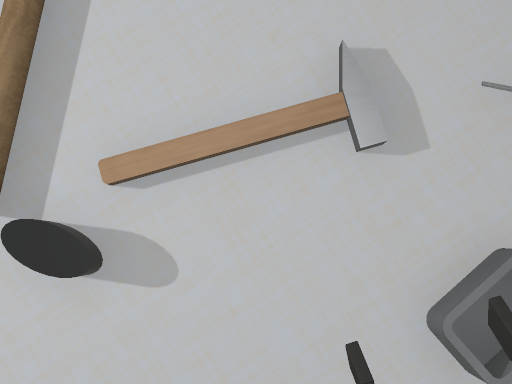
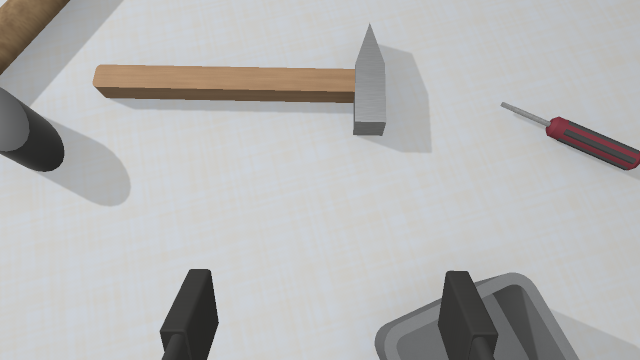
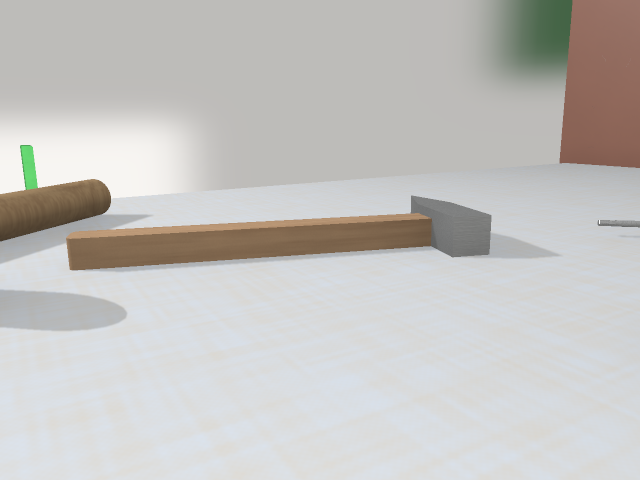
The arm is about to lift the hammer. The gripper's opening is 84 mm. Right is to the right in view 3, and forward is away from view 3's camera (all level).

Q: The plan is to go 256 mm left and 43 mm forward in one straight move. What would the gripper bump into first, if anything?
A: Nothing
